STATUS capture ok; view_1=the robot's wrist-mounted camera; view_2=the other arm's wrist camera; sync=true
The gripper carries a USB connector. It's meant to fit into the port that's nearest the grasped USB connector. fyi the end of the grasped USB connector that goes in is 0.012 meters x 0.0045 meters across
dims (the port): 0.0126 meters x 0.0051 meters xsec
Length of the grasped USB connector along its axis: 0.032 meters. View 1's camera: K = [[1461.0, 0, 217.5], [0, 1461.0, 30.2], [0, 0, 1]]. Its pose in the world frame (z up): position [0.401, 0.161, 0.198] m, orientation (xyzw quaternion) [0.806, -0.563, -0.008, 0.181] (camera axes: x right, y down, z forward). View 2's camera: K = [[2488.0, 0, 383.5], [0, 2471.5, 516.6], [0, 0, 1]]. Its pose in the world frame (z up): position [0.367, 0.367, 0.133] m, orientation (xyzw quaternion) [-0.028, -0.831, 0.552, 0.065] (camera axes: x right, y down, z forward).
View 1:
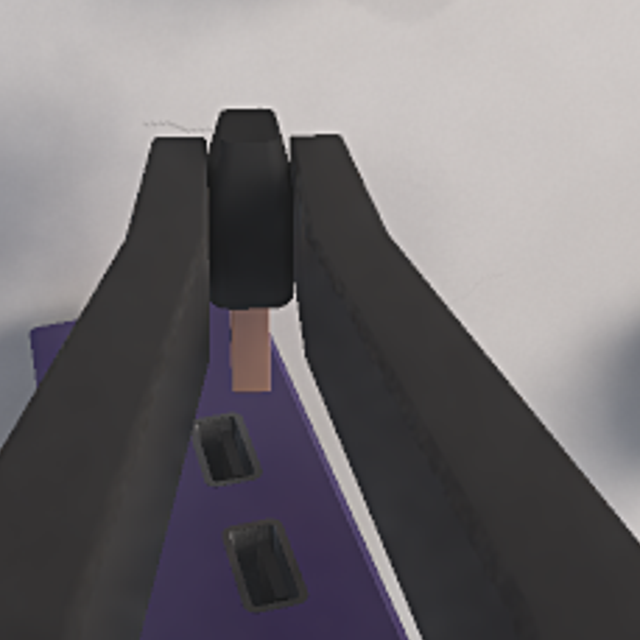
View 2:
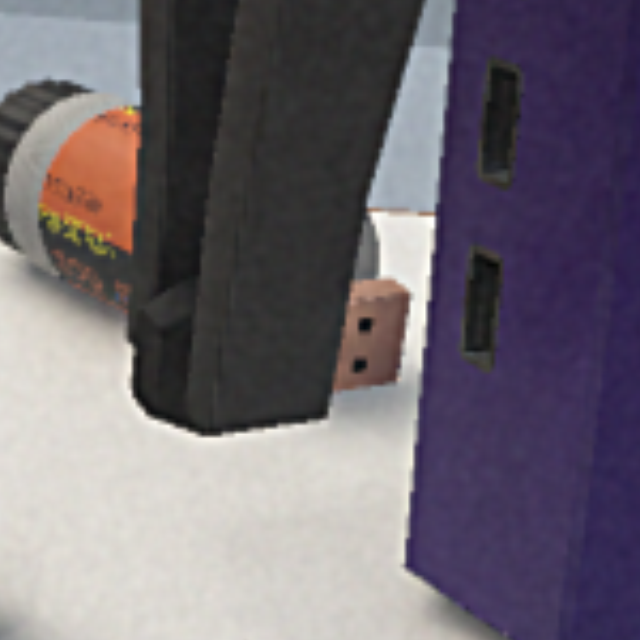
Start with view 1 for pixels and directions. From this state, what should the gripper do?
Swing the USB connector's back end 4.5° to the left and 2.5° toward the viewer, pivoting on its tip. Turn it 10.0° anticlockwise, as seen from its back end. Move the USB connector 4.0 mm to the left and 3.8 mm toward the viewer. Then guide it straight in.
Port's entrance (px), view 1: [224, 448]
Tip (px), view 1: [249, 368]
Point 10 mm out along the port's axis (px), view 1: [217, 377]
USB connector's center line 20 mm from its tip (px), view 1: [248, 217]
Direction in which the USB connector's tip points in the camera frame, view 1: [0.01, 0.96, 0.28]
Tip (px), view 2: [396, 330]
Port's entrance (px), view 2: [481, 308]
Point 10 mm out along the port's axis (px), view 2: [410, 317]
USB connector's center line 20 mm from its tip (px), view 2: [241, 350]
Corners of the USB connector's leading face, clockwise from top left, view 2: [394, 275], [413, 293], [398, 383], [380, 365]
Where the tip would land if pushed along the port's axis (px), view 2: [456, 322]
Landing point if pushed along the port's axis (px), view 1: [254, 427]
